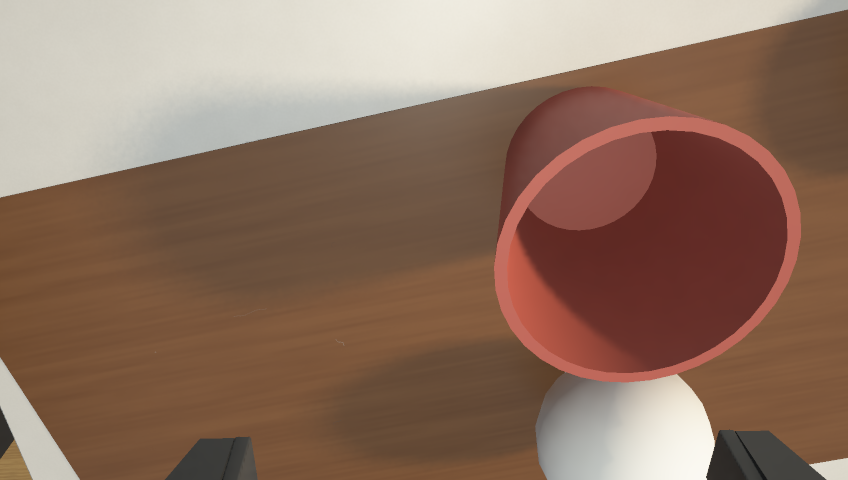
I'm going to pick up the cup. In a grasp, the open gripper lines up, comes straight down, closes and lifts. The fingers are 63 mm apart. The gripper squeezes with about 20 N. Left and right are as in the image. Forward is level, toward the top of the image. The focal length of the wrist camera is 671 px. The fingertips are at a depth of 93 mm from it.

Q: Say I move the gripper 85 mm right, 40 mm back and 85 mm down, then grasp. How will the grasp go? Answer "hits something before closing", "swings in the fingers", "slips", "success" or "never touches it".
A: never touches it

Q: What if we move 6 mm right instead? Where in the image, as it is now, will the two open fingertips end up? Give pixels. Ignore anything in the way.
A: (299, 458) and (753, 451)

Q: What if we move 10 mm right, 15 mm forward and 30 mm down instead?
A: (338, 254) and (712, 251)

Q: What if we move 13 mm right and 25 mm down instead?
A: (359, 347) and (726, 342)

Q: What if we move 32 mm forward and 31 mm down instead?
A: (270, 157) and (674, 155)
